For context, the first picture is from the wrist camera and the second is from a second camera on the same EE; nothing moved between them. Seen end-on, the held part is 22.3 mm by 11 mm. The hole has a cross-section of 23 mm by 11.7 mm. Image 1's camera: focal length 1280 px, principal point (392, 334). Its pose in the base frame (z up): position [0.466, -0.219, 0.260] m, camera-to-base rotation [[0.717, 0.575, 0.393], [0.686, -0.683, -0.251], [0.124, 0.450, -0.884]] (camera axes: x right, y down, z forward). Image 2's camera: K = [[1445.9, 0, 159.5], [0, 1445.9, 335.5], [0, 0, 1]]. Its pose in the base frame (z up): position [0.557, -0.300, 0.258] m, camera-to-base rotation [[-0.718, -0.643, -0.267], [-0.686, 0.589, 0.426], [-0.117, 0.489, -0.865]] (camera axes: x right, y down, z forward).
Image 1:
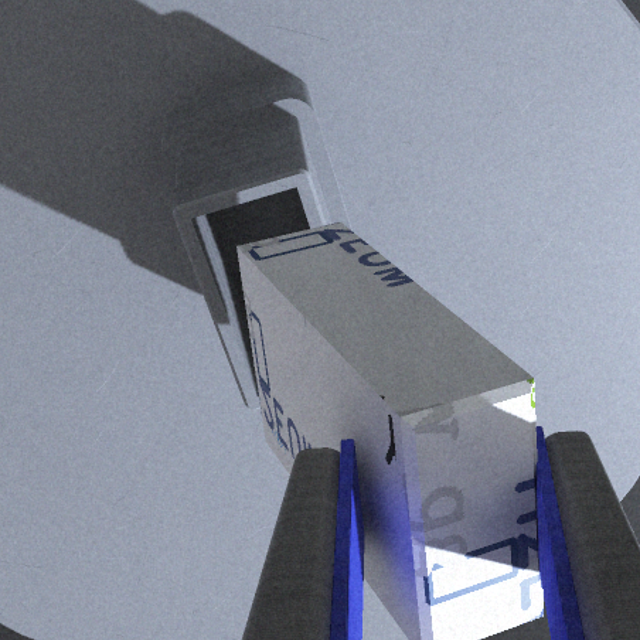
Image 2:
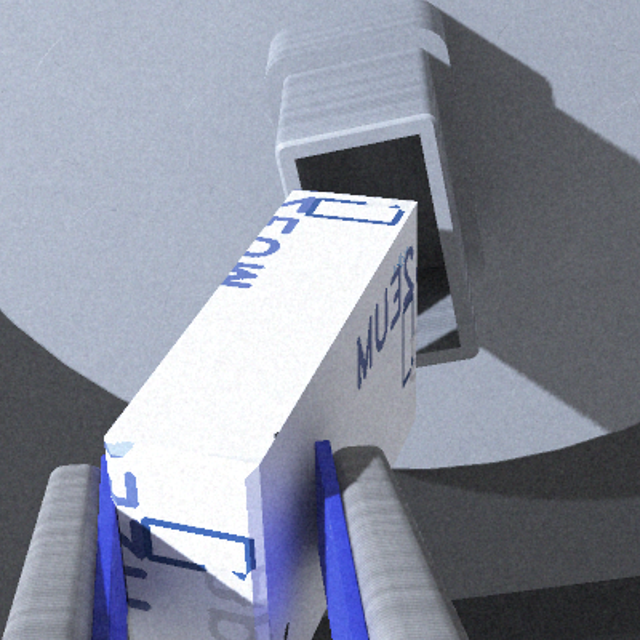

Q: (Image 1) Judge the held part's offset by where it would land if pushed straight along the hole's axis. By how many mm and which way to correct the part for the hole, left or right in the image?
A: 2 mm left
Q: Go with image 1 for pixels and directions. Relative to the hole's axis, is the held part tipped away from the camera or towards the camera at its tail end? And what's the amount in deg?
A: 1.9° towards
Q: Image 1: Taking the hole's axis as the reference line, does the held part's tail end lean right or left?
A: right
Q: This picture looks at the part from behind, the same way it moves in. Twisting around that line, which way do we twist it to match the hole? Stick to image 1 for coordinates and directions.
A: Counterclockwise.
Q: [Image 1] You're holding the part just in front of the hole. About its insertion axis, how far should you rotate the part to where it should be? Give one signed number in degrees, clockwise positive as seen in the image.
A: -10.6°
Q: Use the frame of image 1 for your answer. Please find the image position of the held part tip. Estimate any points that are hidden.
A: (299, 331)
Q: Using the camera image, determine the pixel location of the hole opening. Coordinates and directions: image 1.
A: (276, 296)
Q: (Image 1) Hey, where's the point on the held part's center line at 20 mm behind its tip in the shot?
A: (374, 412)
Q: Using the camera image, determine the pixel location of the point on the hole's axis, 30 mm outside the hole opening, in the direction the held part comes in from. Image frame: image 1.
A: (291, 438)
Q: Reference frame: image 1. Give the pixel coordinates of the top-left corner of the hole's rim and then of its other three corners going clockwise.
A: (190, 218), (296, 186), (355, 367), (257, 397)
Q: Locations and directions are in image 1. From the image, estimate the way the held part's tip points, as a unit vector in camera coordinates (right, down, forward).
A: [-0.40, -0.37, 0.84]
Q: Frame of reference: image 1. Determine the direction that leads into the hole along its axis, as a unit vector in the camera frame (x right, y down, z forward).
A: [-0.12, -0.45, 0.88]
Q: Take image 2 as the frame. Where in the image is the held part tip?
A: (359, 302)
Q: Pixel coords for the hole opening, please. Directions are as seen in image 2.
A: (380, 255)
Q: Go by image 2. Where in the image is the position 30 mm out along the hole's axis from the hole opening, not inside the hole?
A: (385, 424)
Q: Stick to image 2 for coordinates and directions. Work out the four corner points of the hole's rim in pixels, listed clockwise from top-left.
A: (294, 159), (419, 133), (461, 347), (343, 366)
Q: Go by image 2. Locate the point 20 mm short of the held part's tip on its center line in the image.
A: (287, 422)
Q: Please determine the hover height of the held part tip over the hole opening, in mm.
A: 9
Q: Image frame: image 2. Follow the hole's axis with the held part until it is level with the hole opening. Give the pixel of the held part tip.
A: (358, 256)
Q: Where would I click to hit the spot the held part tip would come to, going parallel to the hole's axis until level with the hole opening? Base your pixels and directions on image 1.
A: (294, 293)
